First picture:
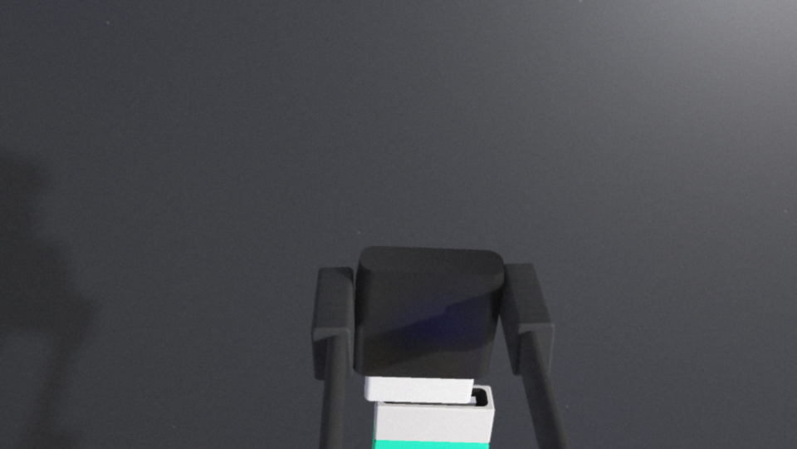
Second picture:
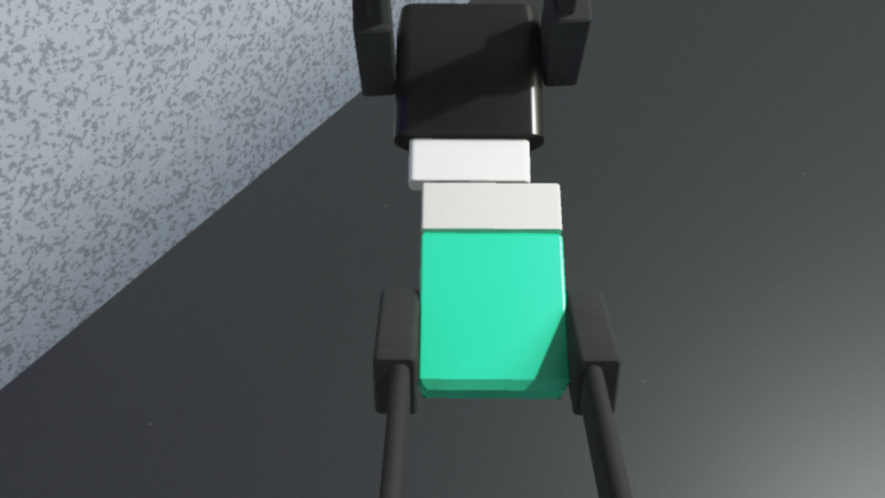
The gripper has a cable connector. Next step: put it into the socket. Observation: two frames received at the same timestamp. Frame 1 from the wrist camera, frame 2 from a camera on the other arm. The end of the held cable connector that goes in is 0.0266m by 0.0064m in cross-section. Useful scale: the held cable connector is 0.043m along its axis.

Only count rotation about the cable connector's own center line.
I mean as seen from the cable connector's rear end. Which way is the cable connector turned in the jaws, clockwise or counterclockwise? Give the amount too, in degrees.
0°
